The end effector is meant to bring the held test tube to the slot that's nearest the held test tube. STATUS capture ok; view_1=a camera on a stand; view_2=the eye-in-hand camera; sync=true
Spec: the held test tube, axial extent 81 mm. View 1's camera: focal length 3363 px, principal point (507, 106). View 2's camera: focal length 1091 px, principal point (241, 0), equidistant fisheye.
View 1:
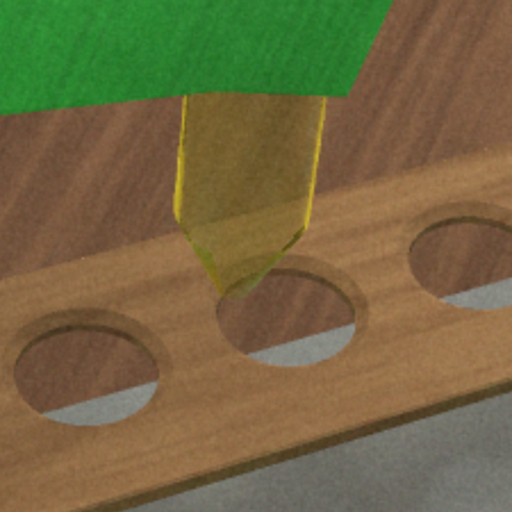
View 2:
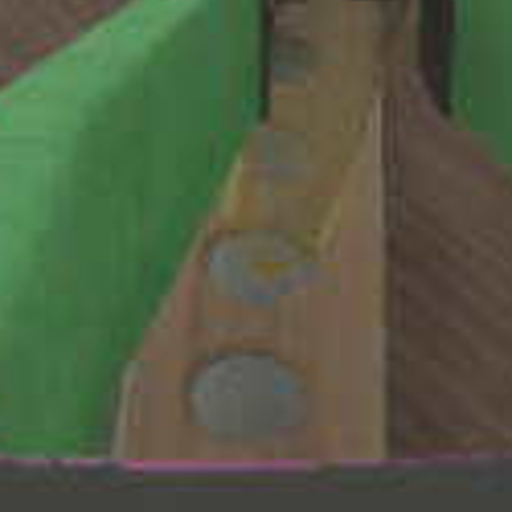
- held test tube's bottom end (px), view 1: (232, 286)
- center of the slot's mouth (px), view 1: (287, 309)
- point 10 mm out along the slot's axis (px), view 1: (292, 256)
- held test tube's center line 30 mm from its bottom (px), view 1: (250, 137)
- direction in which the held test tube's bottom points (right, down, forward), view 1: [-0.13, 0.68, 0.72]
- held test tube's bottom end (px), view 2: (261, 272)
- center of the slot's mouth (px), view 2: (258, 259)
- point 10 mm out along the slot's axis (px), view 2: (261, 227)
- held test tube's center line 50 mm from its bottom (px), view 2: (317, 81)
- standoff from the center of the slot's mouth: 8.2 mm
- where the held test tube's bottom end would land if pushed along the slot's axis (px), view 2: (259, 298)
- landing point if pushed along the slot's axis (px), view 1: (229, 330)
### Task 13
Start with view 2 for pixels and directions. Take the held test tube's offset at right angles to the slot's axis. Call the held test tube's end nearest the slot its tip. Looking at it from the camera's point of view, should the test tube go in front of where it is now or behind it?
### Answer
behind
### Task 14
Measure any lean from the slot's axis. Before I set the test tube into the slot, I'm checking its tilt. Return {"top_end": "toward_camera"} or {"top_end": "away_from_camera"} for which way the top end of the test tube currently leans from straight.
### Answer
{"top_end": "toward_camera"}
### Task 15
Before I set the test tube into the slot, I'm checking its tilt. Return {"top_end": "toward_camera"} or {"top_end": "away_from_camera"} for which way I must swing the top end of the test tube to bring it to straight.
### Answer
{"top_end": "away_from_camera"}
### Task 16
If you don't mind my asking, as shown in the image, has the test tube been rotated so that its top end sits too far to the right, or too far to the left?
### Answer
Its top end sits 6° too far to the right.
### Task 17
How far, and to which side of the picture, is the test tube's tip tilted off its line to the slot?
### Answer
6° to the left
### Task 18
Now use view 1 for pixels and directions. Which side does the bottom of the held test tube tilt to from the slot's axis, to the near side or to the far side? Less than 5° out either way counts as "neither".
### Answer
far side
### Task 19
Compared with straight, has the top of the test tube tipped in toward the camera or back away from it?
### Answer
It has tipped 6 degrees in toward the camera.
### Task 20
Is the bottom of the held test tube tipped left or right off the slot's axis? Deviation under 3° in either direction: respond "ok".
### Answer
ok
